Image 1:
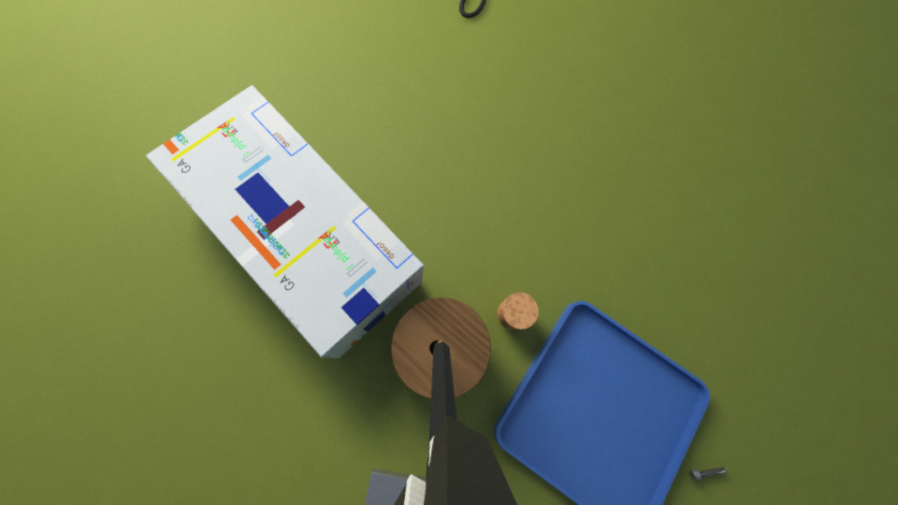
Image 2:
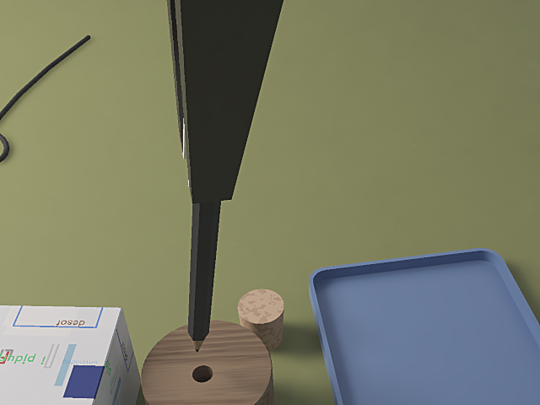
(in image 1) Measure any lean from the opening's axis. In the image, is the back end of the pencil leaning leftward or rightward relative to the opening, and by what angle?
Leftward, 3°
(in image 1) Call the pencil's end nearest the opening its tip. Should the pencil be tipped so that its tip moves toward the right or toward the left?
Its tip should move toward the left.
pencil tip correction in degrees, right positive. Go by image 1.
-3
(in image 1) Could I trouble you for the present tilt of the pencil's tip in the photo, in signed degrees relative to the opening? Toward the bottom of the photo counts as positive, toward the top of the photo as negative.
-17°
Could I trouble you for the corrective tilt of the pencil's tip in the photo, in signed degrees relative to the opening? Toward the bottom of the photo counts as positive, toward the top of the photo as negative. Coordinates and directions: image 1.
+17°
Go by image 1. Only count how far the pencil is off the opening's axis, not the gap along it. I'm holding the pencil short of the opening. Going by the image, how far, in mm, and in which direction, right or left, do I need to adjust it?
1.6 mm, left
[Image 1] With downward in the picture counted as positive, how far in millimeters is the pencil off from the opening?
-4.3 mm
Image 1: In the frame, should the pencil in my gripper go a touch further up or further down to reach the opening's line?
down
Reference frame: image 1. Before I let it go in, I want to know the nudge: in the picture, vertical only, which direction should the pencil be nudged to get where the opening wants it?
Down
